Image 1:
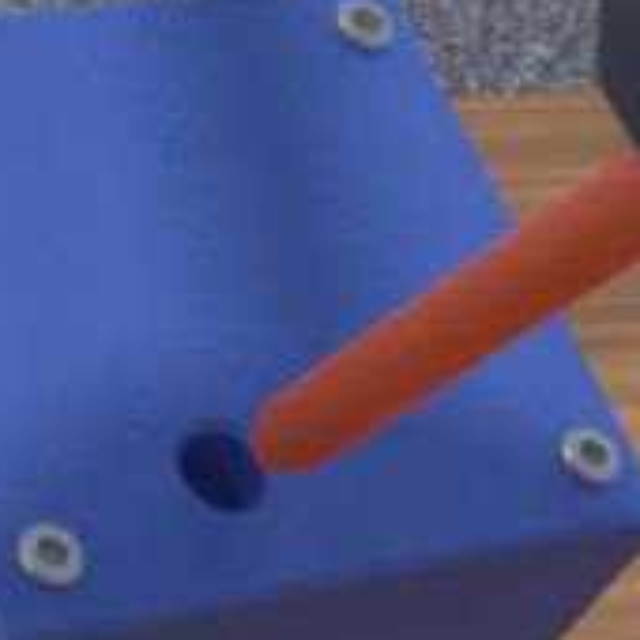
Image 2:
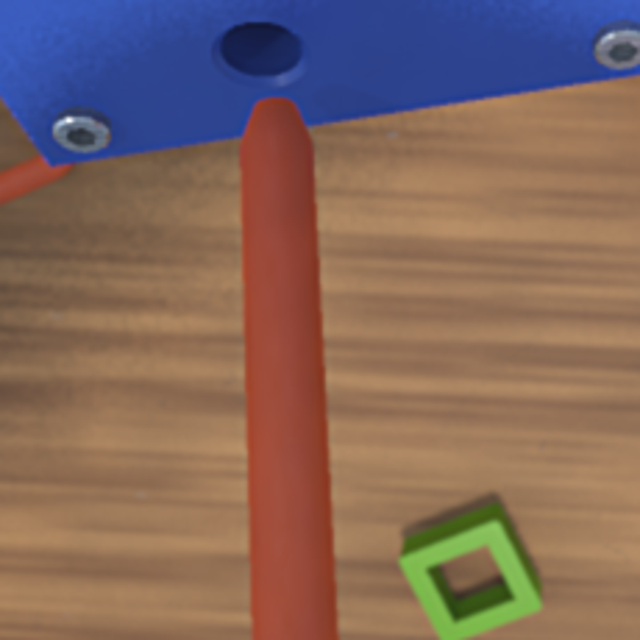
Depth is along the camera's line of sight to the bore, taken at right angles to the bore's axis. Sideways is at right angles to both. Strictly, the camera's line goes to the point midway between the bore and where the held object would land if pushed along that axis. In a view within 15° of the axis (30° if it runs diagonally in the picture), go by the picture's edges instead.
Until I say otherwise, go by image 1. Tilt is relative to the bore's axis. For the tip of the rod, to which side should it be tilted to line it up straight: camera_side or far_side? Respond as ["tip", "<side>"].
["tip", "camera_side"]
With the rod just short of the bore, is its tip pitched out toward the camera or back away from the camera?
Back away from the camera
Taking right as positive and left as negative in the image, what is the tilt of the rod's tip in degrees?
-11.2°
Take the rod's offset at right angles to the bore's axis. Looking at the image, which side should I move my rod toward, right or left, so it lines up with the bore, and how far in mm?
Left, 1.8 mm
